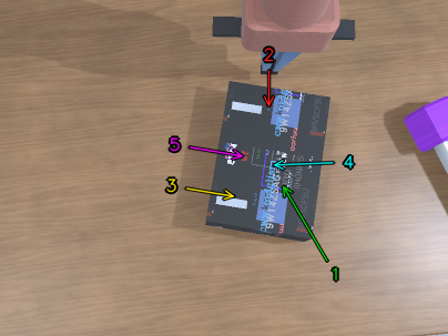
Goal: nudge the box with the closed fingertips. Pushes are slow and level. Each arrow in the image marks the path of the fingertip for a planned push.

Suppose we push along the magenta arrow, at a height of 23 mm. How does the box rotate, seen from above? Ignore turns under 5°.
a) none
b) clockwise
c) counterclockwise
a
